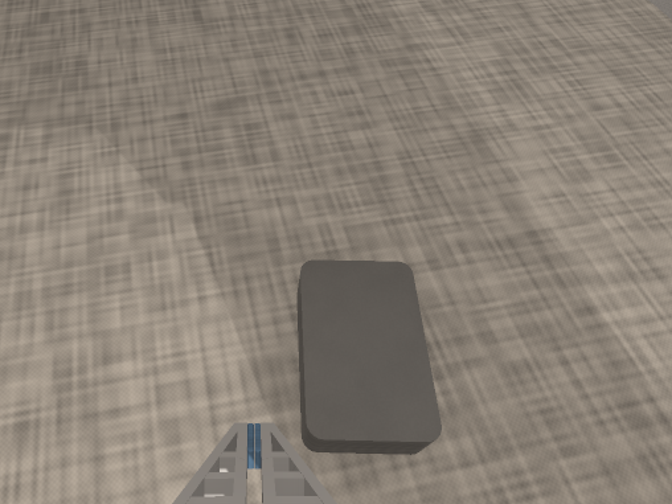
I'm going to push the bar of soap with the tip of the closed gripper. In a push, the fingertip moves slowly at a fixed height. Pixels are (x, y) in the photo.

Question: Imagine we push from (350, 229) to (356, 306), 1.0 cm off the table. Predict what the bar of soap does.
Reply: It slides along with almost no turn.

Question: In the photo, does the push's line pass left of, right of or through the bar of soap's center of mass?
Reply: Through it

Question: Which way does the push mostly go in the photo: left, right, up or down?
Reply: down
